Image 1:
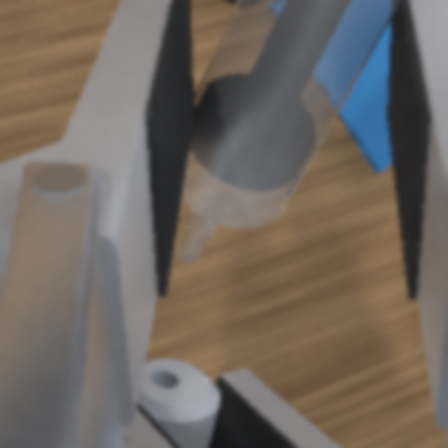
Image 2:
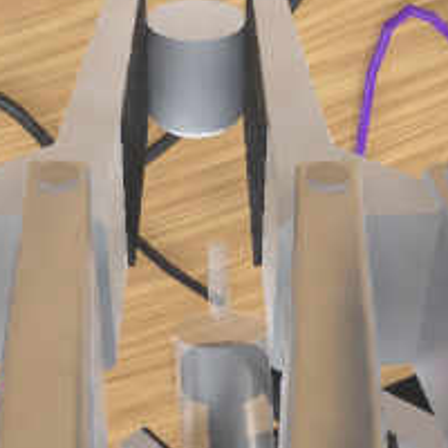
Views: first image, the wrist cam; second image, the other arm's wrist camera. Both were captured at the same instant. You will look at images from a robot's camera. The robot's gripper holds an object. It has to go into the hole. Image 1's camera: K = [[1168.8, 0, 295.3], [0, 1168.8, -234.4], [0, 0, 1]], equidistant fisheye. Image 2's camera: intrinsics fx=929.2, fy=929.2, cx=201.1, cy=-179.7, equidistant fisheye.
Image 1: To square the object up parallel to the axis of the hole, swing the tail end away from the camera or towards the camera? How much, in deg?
16.7° away
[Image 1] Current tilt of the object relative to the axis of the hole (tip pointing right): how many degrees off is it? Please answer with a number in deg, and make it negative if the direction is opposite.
-10.1
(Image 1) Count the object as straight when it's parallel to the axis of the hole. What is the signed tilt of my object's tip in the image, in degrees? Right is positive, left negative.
-10.1°
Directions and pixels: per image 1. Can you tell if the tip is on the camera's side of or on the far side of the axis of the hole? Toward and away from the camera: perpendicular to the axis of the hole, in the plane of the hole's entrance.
camera's side
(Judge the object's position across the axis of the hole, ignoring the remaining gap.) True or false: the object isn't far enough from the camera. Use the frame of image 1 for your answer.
True
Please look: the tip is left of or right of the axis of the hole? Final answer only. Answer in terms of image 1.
left
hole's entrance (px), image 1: [164, 379]
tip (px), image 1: [186, 254]
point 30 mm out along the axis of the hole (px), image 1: [200, 223]
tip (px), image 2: [216, 242]
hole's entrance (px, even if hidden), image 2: [201, 115]
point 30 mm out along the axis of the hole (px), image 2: [201, 252]
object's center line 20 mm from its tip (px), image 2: [222, 340]
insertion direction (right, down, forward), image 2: [0.00, -0.97, -0.22]
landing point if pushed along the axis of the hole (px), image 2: [218, 121]
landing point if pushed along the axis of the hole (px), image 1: [156, 390]
